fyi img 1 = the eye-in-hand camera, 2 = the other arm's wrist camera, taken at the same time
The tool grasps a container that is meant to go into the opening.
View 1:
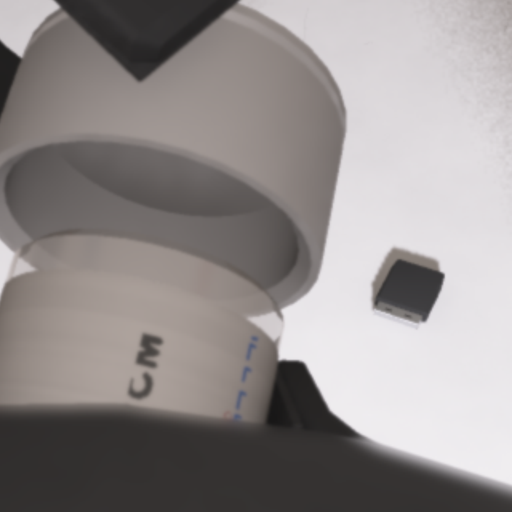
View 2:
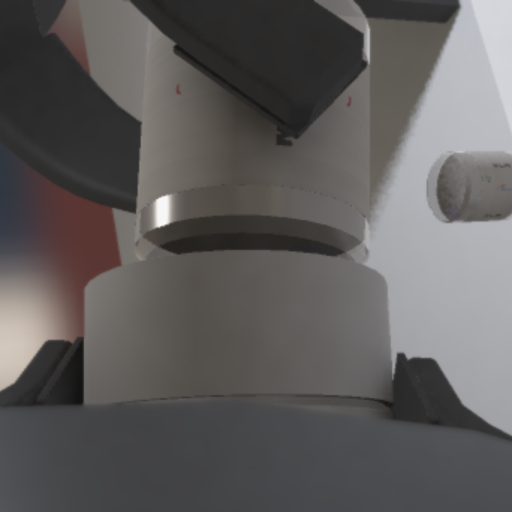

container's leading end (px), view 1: (148, 289)
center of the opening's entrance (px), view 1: (145, 244)
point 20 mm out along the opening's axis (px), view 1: (111, 370)
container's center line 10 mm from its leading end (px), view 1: (132, 352)
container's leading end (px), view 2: (250, 268)
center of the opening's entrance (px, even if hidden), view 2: (235, 295)
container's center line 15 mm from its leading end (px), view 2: (253, 186)
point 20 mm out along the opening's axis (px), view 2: (232, 184)
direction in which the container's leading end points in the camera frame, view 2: [-0.04, 0.99, -0.17]
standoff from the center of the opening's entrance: 5.4 mm
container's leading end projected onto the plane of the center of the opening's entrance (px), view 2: (251, 298)
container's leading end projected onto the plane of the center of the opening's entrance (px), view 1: (157, 256)
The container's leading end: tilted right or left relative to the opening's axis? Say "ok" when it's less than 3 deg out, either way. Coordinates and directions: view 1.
ok
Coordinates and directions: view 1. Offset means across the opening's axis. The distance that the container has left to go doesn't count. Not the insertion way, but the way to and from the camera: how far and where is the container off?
2.8 mm too far from the camera
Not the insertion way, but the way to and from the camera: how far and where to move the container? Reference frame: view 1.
2.8 mm closer to the camera
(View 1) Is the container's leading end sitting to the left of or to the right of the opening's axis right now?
right
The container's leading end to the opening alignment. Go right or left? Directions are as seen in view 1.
left
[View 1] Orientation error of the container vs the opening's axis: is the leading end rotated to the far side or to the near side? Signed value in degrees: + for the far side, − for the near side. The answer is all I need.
-3
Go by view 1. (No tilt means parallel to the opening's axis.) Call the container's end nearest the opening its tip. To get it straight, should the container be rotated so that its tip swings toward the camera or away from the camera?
Away from the camera
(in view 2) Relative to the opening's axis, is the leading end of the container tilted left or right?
left
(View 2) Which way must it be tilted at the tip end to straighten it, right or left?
right
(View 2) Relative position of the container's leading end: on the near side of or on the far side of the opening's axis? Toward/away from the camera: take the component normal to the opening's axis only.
far side
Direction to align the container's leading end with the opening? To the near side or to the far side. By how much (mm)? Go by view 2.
2.3 mm to the near side
